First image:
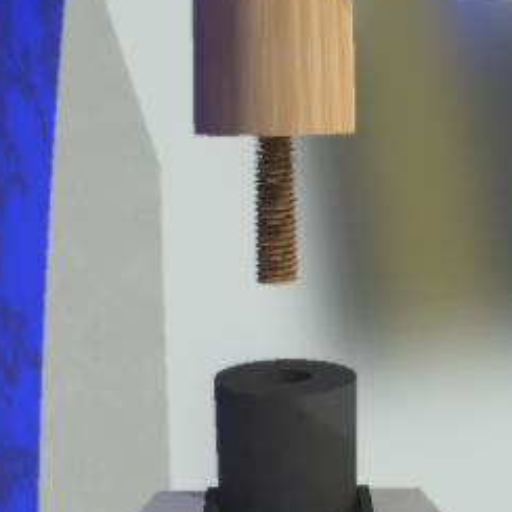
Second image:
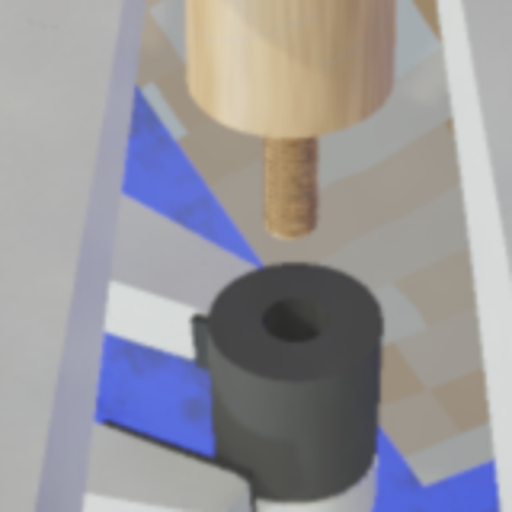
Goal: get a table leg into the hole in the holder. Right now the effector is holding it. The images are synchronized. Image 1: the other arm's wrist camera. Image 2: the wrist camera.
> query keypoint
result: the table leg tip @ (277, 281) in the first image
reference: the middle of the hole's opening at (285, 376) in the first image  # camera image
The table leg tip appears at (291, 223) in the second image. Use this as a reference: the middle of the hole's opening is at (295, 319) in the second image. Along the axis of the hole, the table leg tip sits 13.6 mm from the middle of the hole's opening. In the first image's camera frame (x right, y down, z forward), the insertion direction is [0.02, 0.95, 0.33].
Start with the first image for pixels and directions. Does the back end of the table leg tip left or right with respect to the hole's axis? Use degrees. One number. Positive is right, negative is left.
0
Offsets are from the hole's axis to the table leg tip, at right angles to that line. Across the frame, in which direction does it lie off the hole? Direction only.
left
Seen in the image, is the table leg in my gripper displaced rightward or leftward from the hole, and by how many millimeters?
Leftward, 0.9 mm
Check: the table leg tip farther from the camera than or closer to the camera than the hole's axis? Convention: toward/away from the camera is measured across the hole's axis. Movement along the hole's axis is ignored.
Closer
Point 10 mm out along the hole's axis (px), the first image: (284, 306)
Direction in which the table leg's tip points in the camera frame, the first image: [0.02, 0.95, 0.32]
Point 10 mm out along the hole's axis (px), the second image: (295, 255)
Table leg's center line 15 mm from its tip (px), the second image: (291, 115)
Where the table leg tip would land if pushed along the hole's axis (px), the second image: (291, 312)
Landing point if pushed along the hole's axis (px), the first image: (279, 378)
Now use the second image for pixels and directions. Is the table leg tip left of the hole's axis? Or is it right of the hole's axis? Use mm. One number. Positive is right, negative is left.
-0.5
